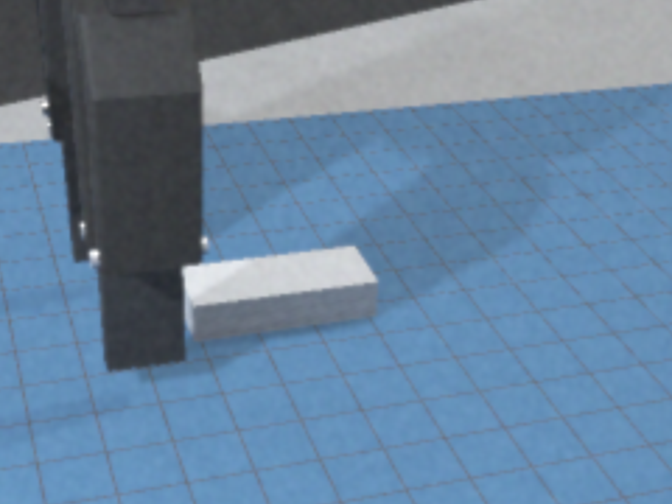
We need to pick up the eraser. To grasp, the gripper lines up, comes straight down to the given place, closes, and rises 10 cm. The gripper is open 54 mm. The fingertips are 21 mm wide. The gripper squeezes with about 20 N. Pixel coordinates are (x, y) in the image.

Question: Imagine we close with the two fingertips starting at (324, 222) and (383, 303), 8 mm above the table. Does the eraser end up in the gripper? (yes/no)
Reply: yes
